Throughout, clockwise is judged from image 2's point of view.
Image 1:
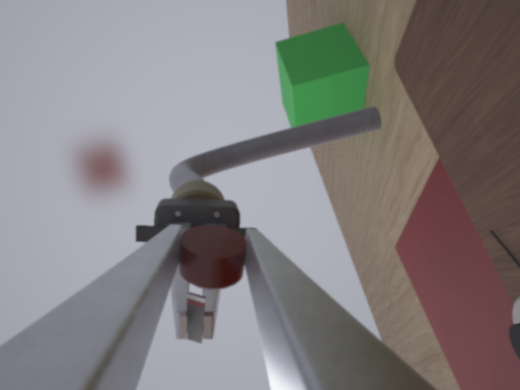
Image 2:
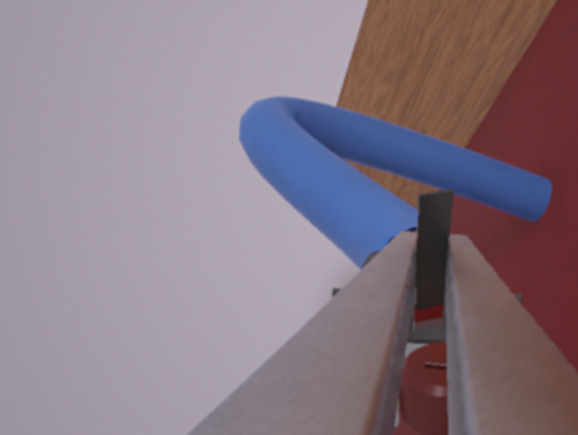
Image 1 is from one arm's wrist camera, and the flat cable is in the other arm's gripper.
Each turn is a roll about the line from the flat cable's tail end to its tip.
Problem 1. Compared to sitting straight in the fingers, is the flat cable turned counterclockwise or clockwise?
Counterclockwise
